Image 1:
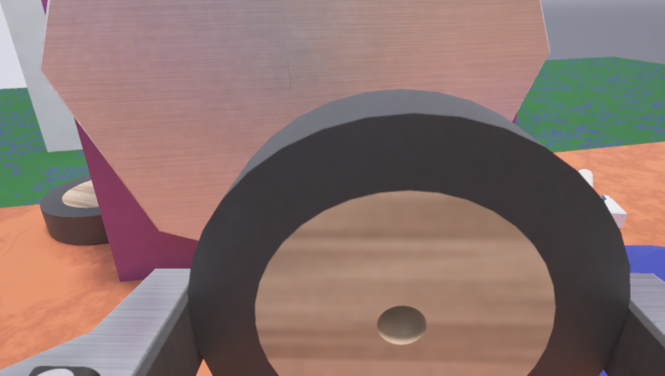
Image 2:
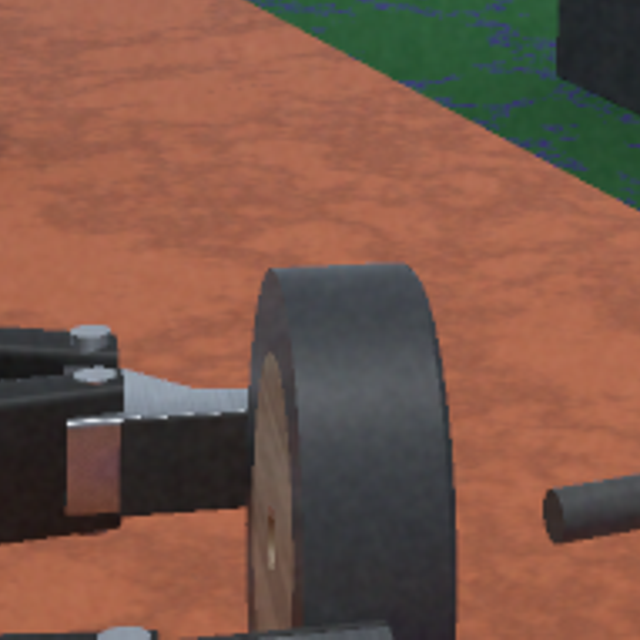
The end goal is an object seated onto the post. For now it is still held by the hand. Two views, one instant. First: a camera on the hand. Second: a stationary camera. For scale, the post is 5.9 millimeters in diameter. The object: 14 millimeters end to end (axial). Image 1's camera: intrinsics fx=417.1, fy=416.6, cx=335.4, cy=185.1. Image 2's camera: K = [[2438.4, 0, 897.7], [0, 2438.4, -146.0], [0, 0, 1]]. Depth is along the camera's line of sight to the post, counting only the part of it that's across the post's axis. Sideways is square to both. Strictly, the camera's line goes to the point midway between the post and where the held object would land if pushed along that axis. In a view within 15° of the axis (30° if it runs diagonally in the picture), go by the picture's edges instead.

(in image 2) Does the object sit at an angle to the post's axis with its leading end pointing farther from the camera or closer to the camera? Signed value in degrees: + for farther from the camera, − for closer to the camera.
-9
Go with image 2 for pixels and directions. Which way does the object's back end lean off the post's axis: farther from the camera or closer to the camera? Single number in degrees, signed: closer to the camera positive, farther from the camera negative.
-9
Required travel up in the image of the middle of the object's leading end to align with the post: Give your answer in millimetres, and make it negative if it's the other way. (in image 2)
-1.5
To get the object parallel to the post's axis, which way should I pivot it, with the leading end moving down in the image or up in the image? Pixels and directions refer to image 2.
Up
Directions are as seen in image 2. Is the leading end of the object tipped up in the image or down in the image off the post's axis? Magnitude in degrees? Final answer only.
Down, 5°
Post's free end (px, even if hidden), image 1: (374, 222)
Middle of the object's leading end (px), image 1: (392, 262)
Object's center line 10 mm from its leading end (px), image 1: (398, 303)
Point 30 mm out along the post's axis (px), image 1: (425, 334)
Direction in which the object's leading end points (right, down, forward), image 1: [0.04, -0.39, 0.92]
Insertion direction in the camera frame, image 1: [-0.13, -0.40, 0.91]
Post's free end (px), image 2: (553, 516)
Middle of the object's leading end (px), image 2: (412, 526)
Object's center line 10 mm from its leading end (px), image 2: (314, 534)
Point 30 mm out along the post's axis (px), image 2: (276, 565)
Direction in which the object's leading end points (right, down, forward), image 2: [0.94, 0.01, 0.35]
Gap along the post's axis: 15.6 mm
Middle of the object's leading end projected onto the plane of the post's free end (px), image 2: (551, 502)
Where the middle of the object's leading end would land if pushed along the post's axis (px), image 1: (371, 215)
